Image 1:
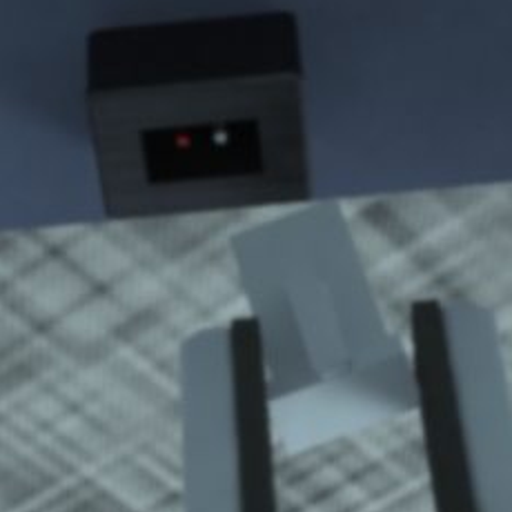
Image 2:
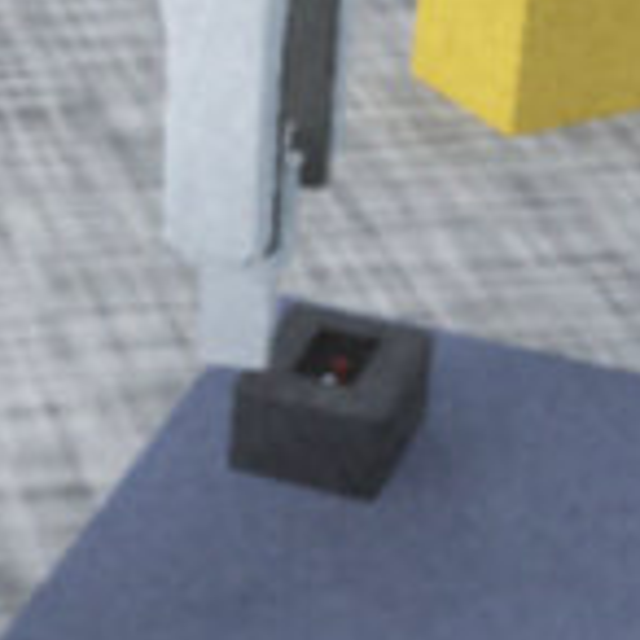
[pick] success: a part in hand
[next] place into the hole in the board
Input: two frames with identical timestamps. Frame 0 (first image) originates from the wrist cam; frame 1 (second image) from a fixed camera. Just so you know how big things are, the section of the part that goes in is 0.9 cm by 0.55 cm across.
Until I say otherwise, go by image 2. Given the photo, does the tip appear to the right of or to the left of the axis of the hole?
Left
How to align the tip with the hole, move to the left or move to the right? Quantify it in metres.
0.008 m right
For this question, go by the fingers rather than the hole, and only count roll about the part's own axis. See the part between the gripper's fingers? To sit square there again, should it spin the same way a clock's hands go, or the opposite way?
It should spin the same way as a clock's hands, by 12°.
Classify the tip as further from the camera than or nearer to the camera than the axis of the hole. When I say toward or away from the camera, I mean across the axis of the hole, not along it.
Nearer
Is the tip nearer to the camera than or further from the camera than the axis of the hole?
Nearer
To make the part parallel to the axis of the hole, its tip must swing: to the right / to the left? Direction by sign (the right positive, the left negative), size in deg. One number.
-1
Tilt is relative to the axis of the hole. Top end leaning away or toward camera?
toward
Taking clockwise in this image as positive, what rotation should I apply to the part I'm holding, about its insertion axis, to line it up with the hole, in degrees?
+12°
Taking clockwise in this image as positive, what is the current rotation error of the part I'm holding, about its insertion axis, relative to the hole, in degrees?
-12°
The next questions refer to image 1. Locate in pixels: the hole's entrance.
[202, 151]
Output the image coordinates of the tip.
[290, 238]
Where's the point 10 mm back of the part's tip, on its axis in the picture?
[319, 323]
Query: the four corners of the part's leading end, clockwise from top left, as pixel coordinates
[227, 234], [335, 194], [352, 242], [247, 281]
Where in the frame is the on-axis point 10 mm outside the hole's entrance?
[206, 238]
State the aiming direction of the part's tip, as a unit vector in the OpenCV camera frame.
[-0.20, -0.58, 0.79]
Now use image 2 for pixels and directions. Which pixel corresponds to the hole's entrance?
[335, 356]
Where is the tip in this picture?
[239, 335]
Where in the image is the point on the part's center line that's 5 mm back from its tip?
[240, 288]
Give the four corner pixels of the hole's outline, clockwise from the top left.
[320, 325], [383, 339], [352, 388], [286, 373]
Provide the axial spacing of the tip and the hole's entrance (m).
0.004
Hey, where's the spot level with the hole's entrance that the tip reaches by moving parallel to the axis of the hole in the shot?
[236, 371]
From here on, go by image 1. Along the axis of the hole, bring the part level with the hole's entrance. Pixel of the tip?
[287, 208]
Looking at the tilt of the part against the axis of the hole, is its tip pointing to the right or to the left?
Left
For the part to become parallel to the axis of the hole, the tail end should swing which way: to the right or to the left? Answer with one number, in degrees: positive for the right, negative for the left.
-9
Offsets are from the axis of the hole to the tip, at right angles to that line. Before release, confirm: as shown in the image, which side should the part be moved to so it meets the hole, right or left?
Left
